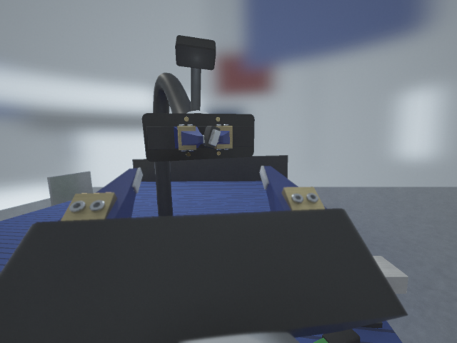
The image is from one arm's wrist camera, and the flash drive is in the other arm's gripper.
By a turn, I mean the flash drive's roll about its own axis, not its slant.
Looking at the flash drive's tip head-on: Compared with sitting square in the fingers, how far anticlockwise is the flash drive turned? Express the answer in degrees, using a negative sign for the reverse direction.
-20
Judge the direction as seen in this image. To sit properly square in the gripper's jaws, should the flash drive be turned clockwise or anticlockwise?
anticlockwise
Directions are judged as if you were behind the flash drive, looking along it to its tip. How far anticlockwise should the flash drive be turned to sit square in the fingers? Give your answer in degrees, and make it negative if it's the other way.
-20
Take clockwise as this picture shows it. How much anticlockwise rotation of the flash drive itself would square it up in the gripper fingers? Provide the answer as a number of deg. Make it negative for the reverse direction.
20
